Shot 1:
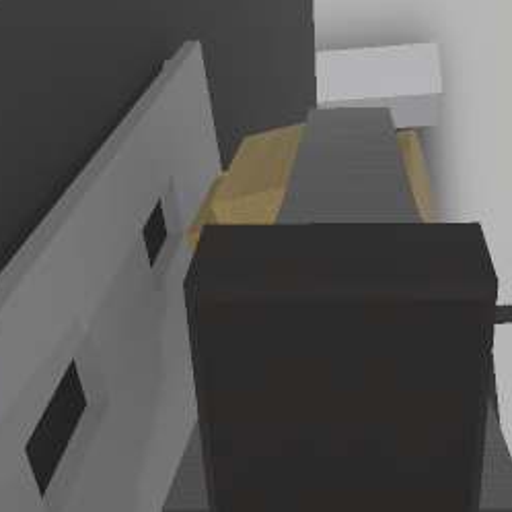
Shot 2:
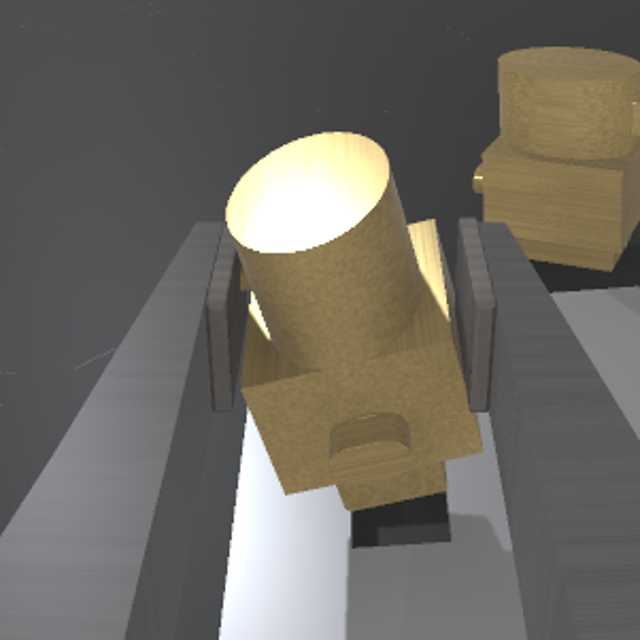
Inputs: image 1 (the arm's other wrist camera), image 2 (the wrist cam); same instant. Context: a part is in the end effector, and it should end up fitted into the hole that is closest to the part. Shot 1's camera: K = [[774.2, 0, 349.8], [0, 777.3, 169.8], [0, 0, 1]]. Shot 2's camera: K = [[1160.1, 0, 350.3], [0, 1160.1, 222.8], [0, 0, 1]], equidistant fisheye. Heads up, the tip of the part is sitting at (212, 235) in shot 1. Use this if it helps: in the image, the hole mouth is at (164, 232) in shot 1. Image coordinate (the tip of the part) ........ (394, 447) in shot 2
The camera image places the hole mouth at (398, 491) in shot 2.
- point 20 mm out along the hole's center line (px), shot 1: (260, 225)
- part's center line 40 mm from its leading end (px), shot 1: (404, 192)
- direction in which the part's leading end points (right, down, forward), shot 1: [-0.96, 0.22, 0.18]
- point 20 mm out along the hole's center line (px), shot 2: (390, 383)
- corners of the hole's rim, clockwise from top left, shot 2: (350, 446), (441, 440), (452, 541), (350, 548)
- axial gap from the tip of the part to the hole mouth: 11 mm
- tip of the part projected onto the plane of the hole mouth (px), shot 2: (398, 503)
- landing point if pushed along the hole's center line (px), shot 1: (161, 238)
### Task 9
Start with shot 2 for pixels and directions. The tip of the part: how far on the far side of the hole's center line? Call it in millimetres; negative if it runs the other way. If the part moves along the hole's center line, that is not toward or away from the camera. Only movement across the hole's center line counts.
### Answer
-3
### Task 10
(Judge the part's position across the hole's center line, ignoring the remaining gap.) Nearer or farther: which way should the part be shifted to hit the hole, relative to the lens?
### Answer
Farther
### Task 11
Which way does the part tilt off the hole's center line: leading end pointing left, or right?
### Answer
right
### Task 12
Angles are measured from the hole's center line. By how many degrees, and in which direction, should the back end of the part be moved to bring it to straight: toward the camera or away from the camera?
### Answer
3°, away from the camera
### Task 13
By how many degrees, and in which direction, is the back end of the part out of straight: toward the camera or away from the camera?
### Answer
3°, toward the camera
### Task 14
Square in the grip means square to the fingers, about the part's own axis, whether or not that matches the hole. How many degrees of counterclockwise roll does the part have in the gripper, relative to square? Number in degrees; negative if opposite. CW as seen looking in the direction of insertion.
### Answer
+1
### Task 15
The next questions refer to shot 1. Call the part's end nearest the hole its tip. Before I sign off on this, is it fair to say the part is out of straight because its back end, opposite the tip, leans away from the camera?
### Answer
No
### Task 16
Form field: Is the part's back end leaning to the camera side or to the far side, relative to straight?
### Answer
The back end leans 8° to the camera side.
